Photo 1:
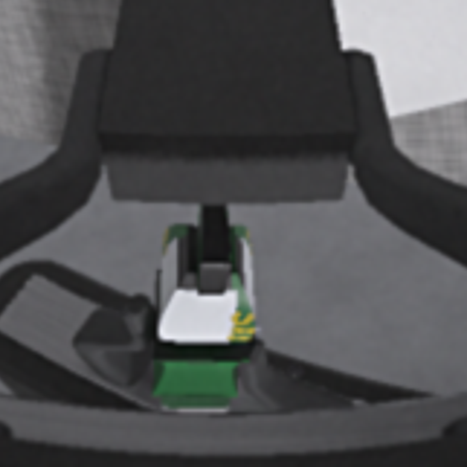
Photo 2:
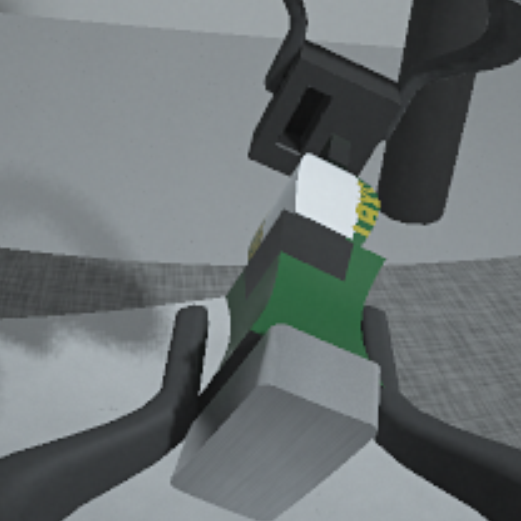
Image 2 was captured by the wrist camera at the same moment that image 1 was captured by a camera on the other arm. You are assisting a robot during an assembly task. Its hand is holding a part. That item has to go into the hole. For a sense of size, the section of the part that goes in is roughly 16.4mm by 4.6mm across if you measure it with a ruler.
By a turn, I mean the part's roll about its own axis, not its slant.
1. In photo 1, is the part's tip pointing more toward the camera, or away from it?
toward
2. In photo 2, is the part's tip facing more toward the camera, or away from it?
away
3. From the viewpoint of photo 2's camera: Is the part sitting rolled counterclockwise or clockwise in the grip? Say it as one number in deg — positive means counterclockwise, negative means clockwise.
-26.9
